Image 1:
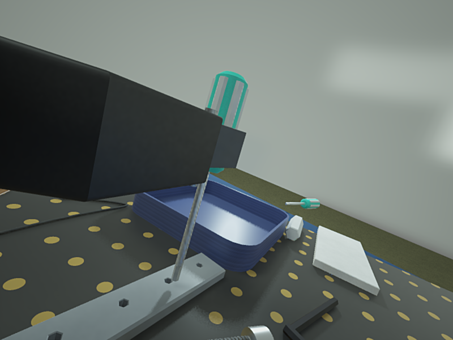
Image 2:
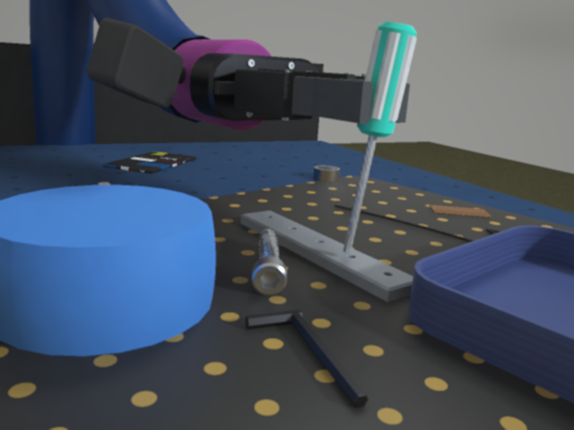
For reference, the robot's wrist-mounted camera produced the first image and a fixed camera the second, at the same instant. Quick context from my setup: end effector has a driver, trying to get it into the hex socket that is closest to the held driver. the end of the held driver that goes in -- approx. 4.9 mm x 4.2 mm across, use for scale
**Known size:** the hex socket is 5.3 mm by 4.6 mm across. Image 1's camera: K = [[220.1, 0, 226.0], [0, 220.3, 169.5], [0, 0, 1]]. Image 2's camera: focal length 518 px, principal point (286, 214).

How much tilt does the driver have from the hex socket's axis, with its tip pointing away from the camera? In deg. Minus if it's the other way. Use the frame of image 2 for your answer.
1.3
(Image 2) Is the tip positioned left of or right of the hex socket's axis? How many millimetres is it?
3.3 mm left
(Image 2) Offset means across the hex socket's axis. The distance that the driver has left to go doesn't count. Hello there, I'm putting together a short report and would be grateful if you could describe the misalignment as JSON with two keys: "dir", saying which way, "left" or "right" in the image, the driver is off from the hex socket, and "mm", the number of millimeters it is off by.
{"dir": "left", "mm": 3.3}
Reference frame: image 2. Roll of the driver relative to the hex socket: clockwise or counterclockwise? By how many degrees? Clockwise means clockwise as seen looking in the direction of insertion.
Can't tell exactly from this view: probably between 23.0° clockwise and 8.0° counterclockwise. I'd look again from closer, or from another side.
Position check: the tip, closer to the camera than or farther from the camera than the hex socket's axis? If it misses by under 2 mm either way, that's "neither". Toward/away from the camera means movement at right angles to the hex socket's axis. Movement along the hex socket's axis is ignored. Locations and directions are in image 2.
closer
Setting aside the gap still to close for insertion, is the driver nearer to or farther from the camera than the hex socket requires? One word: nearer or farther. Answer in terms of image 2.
nearer
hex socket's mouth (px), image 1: (168, 280)
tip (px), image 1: (174, 279)
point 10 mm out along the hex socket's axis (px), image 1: (172, 267)
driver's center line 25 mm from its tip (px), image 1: (185, 242)
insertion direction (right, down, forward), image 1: [-0.28, 0.95, 0.16]
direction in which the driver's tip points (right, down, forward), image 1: [-0.28, 0.96, 0.04]
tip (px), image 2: (346, 251)
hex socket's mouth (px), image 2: (351, 256)
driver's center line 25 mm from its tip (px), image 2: (355, 213)
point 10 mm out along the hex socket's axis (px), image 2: (353, 241)
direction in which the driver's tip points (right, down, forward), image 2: [-0.17, 0.93, 0.32]
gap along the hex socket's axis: 3.7 mm
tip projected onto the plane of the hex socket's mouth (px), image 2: (346, 257)
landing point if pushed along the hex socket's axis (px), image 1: (173, 284)
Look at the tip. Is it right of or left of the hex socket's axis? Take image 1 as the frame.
right
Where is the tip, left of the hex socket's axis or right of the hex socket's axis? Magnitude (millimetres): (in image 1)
3.7 mm right
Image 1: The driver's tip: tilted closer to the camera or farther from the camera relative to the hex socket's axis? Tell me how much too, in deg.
6.7° closer
